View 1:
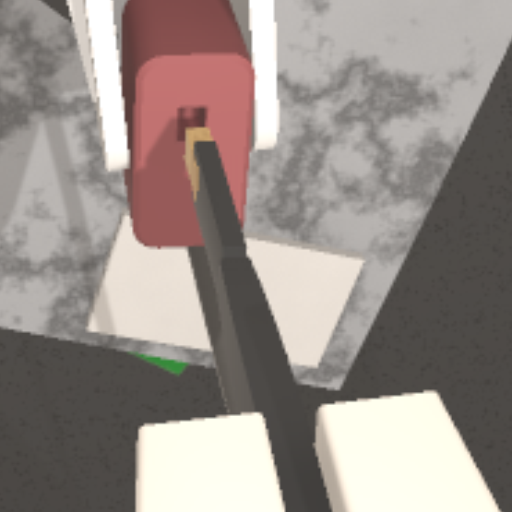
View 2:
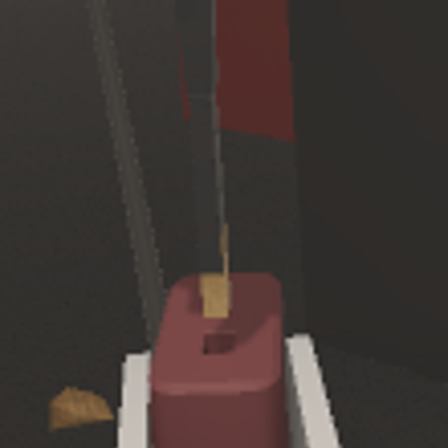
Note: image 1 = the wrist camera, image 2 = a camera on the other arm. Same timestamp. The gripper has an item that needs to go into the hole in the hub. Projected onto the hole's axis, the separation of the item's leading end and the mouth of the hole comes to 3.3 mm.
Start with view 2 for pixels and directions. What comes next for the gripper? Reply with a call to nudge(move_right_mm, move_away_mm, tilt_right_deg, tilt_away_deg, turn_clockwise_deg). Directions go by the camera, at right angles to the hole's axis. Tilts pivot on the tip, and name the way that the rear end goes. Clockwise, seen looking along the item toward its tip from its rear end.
nudge(0.0, 0.0, 1, 0, 0)
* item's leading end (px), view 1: x=196, y=142
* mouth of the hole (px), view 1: x=192, y=125
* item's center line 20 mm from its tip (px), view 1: x=228, y=259
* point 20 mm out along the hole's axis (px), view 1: x=220, y=237
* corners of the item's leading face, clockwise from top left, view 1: x=185, y=127, x=208, y=126, x=206, y=156, x=184, y=157
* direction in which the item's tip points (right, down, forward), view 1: [-0.16, -0.60, 0.79]
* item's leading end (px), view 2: x=217, y=309
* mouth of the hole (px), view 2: x=219, y=342
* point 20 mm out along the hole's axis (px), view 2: x=207, y=145
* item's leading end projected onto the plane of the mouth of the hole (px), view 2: x=219, y=342
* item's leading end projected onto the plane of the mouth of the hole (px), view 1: x=192, y=125
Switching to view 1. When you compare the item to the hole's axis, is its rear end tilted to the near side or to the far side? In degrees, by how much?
0°
